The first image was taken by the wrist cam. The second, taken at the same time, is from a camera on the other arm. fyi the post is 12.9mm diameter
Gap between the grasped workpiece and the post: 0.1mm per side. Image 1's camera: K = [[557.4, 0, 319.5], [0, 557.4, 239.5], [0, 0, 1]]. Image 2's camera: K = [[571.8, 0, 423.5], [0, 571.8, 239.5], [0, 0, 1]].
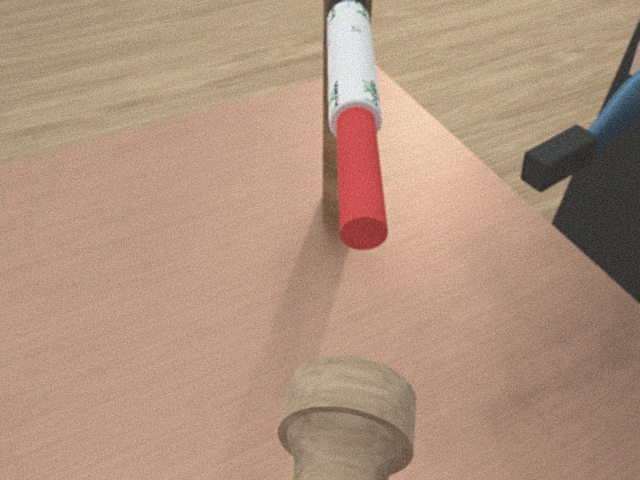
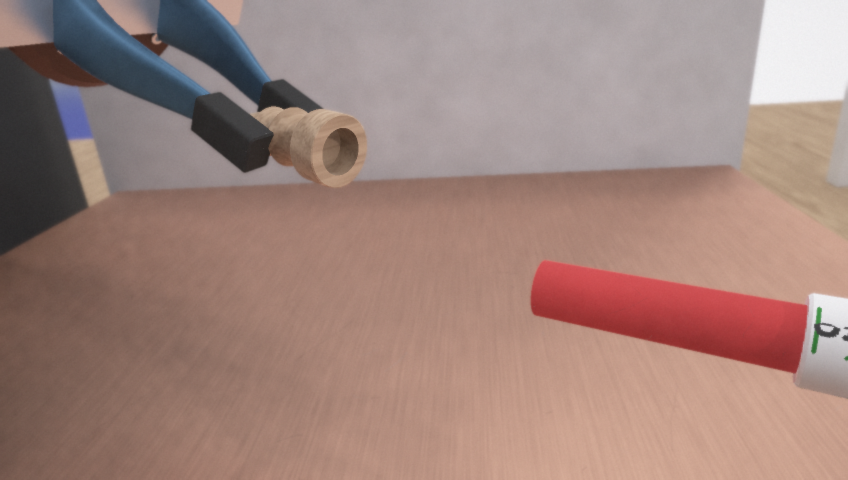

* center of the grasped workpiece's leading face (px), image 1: (352, 393)
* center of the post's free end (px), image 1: (364, 234)
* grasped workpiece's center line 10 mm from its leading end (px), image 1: (343, 451)
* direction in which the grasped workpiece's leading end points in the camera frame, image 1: [0.17, -0.66, 0.73]
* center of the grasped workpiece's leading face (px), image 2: (340, 151)
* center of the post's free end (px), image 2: (540, 287)
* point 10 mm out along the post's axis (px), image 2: (500, 279)
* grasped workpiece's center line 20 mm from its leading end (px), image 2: (295, 138)
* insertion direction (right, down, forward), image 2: [0.85, 0.15, -0.50]
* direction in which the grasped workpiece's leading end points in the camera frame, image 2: [0.76, 0.29, -0.59]
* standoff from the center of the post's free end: 59.8 mm
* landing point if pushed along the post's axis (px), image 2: (553, 171)
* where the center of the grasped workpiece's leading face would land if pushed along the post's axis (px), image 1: (342, 158)
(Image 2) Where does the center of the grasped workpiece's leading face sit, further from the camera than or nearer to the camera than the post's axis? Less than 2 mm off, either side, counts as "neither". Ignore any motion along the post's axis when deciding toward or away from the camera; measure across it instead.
nearer
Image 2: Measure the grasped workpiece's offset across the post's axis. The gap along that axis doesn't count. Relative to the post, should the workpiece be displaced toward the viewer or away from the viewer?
Away from the viewer
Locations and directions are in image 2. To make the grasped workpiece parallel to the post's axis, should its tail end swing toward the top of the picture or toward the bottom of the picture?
down
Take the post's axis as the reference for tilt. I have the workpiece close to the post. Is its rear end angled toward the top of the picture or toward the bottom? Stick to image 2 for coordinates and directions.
Top
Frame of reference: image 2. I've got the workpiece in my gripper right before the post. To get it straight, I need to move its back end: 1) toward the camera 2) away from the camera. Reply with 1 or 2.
1
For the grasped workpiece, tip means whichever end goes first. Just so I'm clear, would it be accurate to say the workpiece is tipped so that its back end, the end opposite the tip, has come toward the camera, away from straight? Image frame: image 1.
Yes
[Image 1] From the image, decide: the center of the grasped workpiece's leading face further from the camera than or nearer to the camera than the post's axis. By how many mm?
26.3 mm nearer
